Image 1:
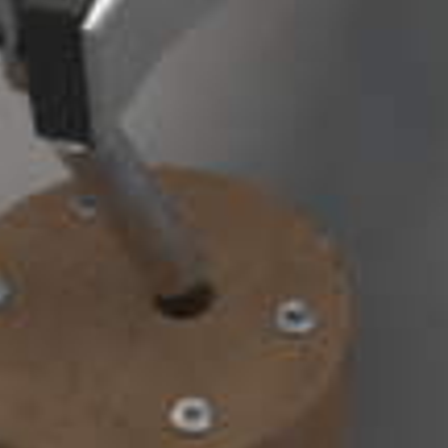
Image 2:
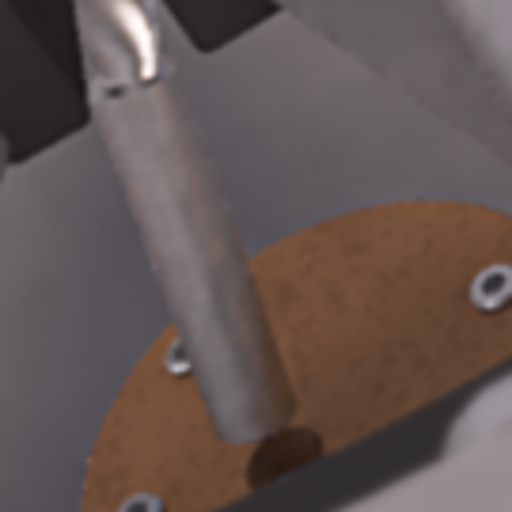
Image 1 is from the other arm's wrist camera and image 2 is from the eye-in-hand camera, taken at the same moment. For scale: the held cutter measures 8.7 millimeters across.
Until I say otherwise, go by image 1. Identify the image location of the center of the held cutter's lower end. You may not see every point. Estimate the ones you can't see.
x=178, y=273
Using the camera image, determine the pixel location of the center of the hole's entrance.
x=183, y=296
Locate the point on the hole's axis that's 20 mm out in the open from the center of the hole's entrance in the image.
x=176, y=197
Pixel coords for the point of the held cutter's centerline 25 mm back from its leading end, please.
x=114, y=178
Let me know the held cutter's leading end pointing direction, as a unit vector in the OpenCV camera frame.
[0.28, 0.32, 0.91]
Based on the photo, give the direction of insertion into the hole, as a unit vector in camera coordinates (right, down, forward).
[0.00, 0.51, 0.86]
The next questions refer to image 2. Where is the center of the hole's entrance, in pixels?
x=284, y=462
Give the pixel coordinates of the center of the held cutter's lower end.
x=258, y=423
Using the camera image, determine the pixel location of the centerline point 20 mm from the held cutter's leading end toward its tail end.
x=196, y=254
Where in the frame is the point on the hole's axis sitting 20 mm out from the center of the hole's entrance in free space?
x=188, y=349
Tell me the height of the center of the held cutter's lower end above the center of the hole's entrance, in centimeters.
0.59 cm
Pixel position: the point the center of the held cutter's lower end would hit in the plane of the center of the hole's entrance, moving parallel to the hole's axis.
x=284, y=454
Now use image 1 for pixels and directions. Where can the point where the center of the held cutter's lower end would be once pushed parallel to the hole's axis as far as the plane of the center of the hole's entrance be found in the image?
x=179, y=301
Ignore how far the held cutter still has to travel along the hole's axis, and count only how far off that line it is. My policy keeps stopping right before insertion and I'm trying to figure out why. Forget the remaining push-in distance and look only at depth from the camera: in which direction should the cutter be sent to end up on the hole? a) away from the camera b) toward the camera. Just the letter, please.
a
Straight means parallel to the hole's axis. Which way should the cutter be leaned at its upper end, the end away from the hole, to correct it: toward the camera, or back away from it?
Back away from it
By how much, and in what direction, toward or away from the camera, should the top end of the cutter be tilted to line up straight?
10° away from the camera
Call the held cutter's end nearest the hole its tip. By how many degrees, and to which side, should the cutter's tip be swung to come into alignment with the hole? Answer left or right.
17 degrees, left
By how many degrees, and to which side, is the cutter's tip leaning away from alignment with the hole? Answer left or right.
17 degrees, right
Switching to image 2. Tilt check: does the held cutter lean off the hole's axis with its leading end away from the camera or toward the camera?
Toward
